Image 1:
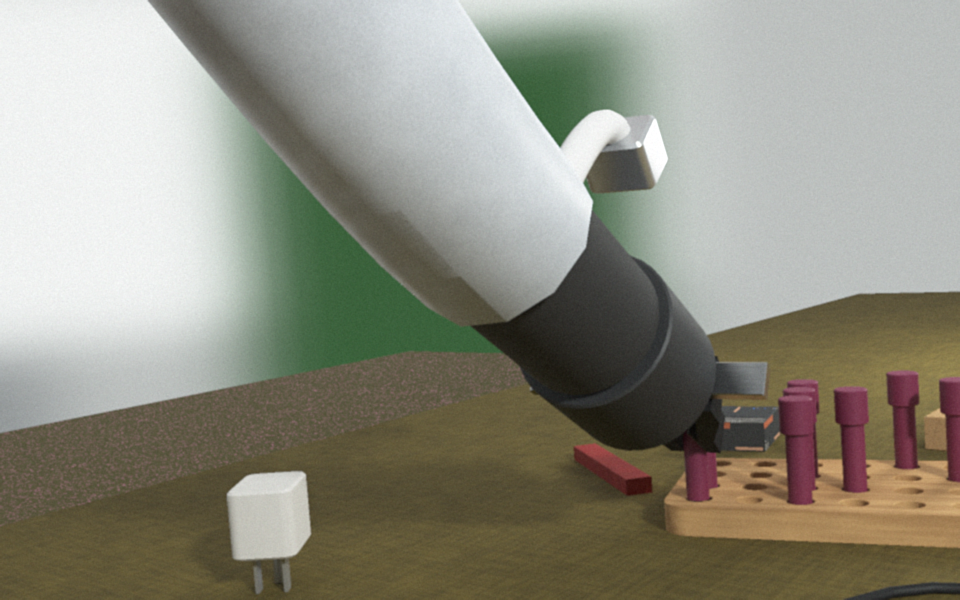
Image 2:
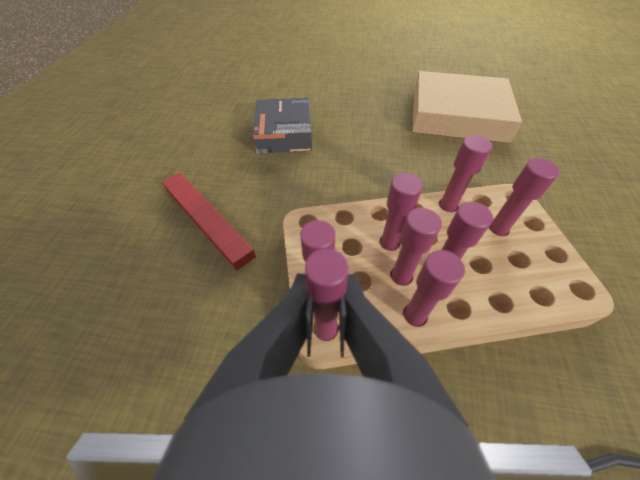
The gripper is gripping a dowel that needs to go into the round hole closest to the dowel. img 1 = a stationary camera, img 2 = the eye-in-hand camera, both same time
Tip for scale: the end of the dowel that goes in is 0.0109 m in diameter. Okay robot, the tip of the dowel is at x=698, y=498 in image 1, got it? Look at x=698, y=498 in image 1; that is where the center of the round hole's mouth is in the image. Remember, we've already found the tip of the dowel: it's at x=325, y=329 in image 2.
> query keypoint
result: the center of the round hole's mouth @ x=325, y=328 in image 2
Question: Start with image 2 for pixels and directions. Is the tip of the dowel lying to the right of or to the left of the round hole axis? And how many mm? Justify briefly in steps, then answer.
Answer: Bottom at x=325, y=329, round hole at x=325, y=328
Gap along the axis ≈ 0.2 mm
Pushed straight in, it lands at x=325, y=329
Its miss has a component of 0.1 px to the left
Scale that way ≈ 1.97 px/mm
Offset = 0.1 / 1.97 = 0.1 mm
Answer: Left, 0.1 mm
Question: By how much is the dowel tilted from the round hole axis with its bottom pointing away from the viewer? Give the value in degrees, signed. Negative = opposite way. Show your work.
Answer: If it were straight, the dowel would be seen about 20° from end-on
It's seen about 20° from end-on
Its top leans 20 - 20 = 0°
Answer: 0
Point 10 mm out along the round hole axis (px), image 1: x=697, y=477
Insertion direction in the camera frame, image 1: [0.07, 1.00, 0.06]
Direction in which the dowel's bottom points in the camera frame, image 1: [0.08, 1.00, 0.06]
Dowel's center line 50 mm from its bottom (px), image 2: x=326, y=281
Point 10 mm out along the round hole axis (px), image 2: x=326, y=320
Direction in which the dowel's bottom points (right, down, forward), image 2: [0.01, 0.59, 0.81]
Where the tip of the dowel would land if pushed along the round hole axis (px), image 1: x=698, y=498
